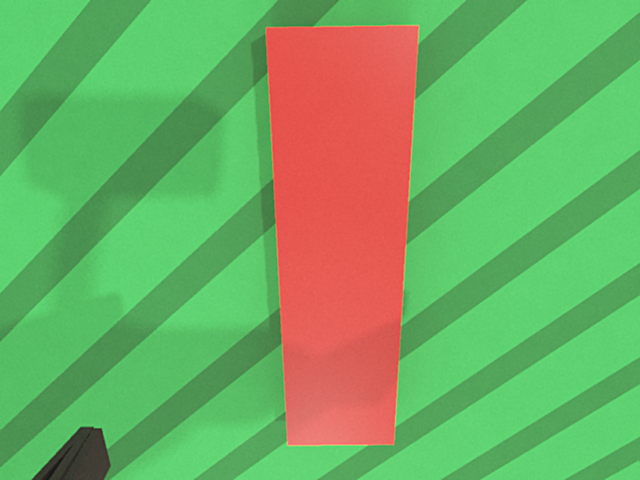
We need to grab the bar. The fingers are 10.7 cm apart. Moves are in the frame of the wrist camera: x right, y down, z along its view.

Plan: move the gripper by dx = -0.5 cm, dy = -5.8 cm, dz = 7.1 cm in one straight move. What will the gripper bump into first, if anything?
Nothing
